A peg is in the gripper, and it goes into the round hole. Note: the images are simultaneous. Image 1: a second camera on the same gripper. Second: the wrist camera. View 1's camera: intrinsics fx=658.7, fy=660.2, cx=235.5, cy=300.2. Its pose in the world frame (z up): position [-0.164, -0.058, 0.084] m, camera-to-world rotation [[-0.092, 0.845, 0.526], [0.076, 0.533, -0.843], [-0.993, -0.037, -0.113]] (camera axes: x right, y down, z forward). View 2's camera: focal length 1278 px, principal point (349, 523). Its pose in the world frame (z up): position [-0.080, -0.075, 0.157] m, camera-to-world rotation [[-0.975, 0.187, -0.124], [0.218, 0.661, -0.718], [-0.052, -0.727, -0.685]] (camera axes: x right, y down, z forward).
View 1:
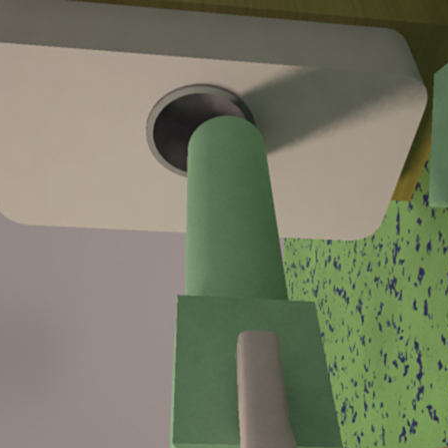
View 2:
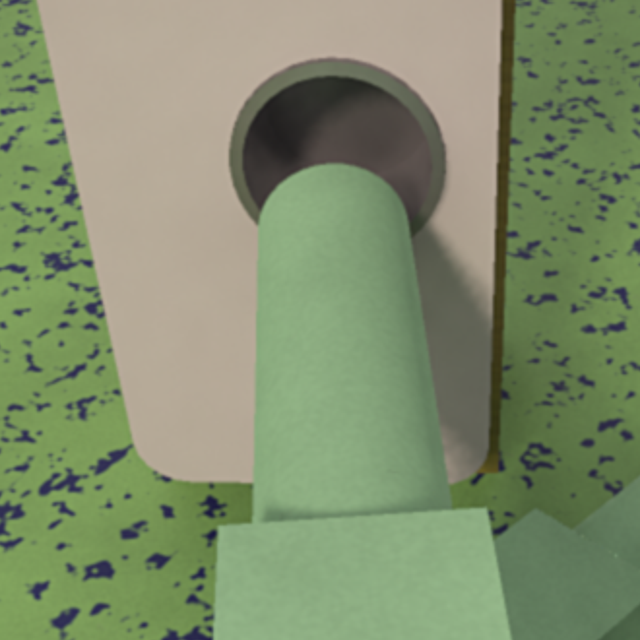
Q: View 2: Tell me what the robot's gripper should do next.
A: Tilt the peg's tail end 7.0 degrees left and 2.5 degrees to the far side, pivoting on its tip. Shift the peg 6.5 mm to the near side. Then guide it straight in.
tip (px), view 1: (226, 151)
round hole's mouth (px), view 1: (201, 135)
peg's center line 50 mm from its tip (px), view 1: (234, 276)
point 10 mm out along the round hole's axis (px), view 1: (201, 159)
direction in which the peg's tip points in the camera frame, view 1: [-0.04, -0.67, 0.74]
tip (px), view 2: (333, 233)
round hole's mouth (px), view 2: (336, 167)
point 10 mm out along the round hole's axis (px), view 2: (329, 205)
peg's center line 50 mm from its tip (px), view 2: (349, 474)
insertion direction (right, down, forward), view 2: [0.08, -0.69, 0.72]
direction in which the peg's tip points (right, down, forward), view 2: [-0.04, -0.67, 0.74]
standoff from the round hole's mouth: 5.8 mm
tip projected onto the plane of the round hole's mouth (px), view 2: (337, 211)
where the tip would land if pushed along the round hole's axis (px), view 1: (226, 138)
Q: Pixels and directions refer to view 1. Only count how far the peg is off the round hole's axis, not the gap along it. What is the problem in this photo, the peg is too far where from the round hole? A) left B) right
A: B
